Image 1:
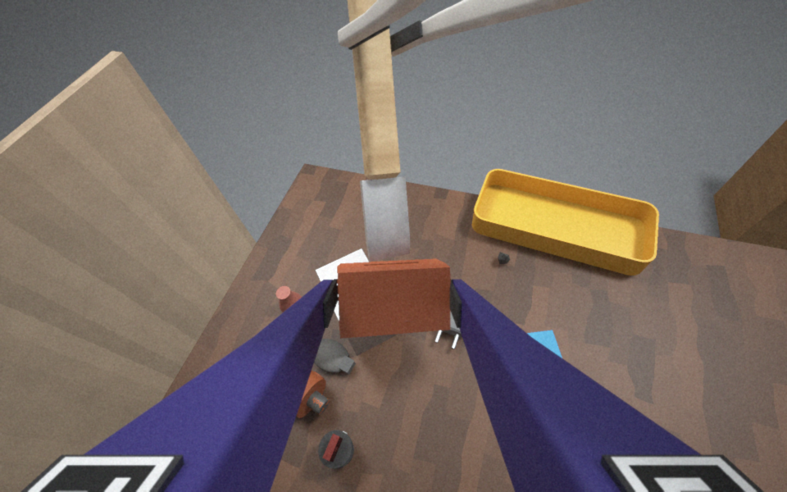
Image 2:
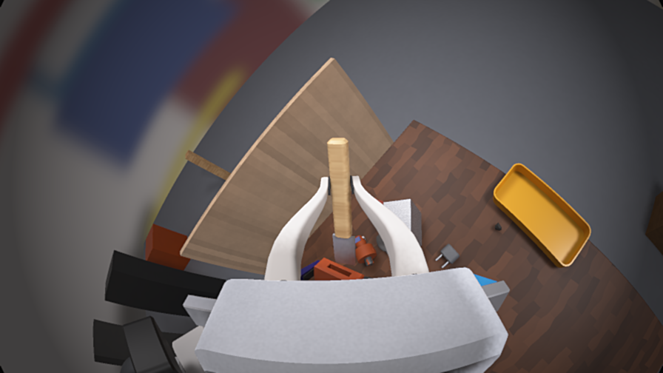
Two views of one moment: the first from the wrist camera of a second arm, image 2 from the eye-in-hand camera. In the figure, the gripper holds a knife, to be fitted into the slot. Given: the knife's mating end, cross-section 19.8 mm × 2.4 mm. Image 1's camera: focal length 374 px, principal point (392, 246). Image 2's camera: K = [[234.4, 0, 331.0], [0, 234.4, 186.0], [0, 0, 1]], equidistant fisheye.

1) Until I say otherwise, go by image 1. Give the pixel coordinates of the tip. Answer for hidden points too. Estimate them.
(389, 257)
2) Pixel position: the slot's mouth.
(392, 263)
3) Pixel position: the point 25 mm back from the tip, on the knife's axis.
(384, 200)
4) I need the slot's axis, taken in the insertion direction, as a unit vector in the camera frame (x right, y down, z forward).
[0.02, 0.99, 0.10]
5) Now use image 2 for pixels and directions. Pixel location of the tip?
(345, 263)
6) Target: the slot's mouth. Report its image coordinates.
(339, 269)
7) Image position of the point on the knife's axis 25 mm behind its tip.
(344, 243)
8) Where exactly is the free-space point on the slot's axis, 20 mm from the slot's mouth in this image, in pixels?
(340, 253)
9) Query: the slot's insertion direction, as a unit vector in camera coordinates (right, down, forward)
[-0.04, 0.92, 0.40]
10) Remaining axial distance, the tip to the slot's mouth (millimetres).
1.1 mm
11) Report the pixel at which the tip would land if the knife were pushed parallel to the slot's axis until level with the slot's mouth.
(345, 264)
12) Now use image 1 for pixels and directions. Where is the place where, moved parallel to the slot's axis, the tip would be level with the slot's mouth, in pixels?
(390, 259)
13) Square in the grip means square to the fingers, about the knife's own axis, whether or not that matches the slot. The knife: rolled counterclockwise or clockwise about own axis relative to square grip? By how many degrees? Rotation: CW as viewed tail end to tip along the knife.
18 deg clockwise
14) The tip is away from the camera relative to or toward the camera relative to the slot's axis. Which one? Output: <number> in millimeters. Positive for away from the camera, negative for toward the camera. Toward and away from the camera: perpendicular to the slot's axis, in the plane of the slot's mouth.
+9.7
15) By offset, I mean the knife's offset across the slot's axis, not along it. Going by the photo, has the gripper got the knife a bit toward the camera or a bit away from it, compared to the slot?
A bit away from the camera, 9.7 mm.
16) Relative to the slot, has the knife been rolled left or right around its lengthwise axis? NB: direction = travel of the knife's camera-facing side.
right
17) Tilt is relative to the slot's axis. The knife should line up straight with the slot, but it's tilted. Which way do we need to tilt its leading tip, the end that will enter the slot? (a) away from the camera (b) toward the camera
b
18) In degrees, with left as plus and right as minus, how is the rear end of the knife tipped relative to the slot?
+4°
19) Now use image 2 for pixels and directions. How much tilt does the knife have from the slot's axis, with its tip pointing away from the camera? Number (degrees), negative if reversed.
+3
